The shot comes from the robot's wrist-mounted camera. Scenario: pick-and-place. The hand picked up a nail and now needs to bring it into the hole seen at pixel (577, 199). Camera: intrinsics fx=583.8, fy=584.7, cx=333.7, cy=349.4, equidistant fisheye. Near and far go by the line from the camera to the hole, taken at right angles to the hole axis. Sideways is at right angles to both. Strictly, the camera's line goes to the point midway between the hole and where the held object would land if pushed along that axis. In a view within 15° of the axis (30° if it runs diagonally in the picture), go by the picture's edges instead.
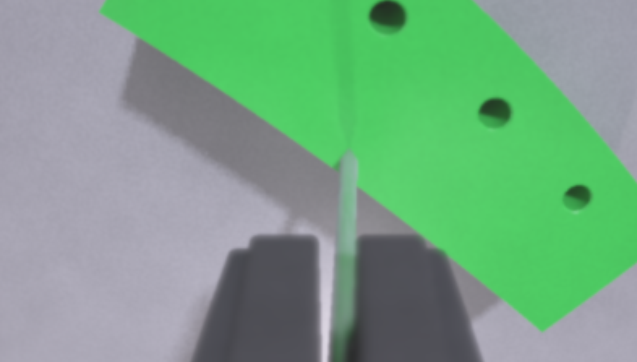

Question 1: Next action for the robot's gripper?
Tilt the nail's rear end 3.7° right and 2.7° towards the camera, pivoting on its tip. Shift the nail 24 mm right and 19 mm away from the camera. Then slide it straight in.
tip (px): [349, 149]
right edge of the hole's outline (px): [591, 194]
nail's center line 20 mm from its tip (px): [344, 256]
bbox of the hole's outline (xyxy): [563, 186, 591, 211]
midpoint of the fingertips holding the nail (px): [337, 347]
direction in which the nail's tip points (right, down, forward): [0.04, -0.76, 0.65]
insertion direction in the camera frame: [0.00, -0.71, 0.70]
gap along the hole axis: 0 mm
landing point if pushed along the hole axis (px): [349, 148]
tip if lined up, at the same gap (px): [577, 199]
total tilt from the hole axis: 4.5°
